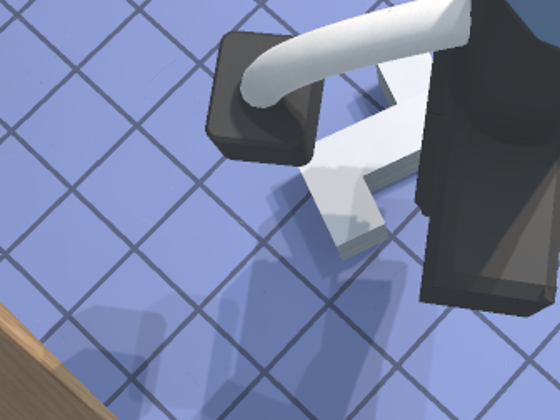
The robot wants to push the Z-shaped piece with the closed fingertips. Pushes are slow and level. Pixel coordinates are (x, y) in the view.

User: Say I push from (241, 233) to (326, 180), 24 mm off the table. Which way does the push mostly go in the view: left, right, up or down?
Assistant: right

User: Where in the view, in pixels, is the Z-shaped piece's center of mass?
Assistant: (381, 150)

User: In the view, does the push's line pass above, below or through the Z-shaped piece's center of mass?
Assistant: Through it

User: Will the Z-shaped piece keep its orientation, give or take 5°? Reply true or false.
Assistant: true
